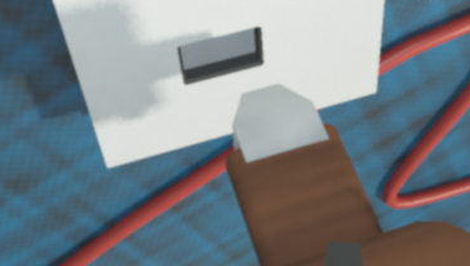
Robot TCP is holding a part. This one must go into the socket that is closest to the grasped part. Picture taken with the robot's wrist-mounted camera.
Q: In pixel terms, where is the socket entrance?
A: (222, 56)

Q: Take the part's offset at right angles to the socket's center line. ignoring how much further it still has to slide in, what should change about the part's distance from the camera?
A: make it closer

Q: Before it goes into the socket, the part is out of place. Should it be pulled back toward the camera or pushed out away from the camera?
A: Pulled back

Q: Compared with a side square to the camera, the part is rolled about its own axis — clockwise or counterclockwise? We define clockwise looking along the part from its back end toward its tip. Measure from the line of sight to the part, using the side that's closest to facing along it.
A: Clockwise

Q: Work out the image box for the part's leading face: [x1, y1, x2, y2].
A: [241, 83, 278, 107]

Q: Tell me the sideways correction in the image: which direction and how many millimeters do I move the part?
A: Left, 3 mm

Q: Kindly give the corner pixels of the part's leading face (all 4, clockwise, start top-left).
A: (241, 93), (278, 83), (278, 97), (242, 107)

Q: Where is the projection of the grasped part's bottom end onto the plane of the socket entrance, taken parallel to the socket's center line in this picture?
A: (241, 51)

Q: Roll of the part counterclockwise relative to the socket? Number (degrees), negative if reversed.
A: 0.0

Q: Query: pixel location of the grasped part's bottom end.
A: (260, 95)

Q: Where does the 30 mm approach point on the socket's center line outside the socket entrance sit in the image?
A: (276, 188)

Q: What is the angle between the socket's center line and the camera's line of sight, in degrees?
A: 46.0

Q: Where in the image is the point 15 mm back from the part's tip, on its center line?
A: (289, 169)

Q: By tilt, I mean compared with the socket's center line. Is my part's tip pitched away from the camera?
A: No.

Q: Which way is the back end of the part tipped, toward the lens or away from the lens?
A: Away from the lens

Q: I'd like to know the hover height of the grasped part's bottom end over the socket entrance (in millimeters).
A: 11

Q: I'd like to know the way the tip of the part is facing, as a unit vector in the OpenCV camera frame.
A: [-0.36, -0.77, 0.53]
